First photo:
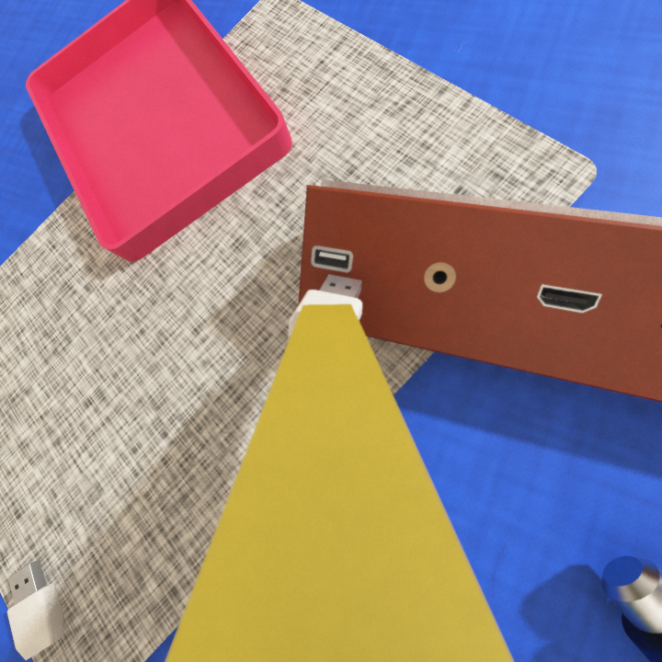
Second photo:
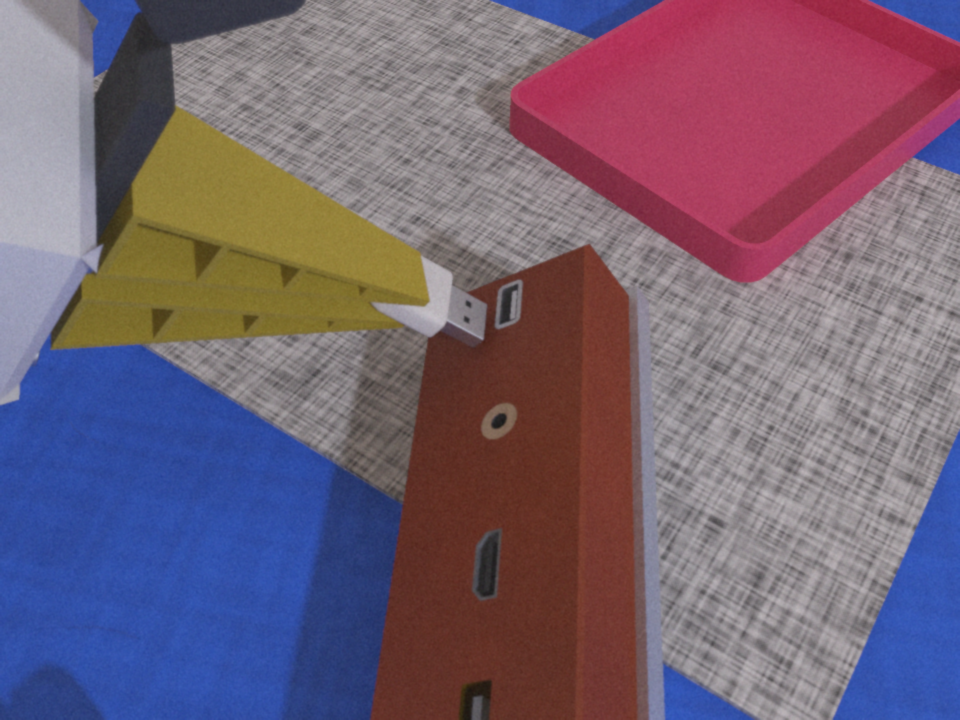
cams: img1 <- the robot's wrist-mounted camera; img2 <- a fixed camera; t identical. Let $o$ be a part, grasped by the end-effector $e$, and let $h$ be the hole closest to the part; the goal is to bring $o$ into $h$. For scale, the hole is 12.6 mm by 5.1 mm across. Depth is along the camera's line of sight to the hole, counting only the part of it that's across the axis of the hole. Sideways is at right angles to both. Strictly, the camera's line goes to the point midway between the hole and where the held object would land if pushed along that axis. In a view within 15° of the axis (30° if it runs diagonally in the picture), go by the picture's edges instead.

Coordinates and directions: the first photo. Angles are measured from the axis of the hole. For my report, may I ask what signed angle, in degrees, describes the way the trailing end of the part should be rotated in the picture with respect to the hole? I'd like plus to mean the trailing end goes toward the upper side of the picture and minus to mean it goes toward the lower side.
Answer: +20.3°
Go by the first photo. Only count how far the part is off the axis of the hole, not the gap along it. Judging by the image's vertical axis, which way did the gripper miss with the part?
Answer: Down
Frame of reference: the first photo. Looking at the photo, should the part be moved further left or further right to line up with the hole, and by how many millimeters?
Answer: Further left, 5 mm
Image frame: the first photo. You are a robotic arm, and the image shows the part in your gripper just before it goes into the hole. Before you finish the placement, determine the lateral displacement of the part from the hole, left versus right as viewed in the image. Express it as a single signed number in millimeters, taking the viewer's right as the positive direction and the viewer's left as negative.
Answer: +5 mm
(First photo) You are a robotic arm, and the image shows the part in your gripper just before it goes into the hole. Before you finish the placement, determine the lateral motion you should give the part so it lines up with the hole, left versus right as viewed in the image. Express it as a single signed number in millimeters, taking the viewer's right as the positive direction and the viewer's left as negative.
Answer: -5 mm
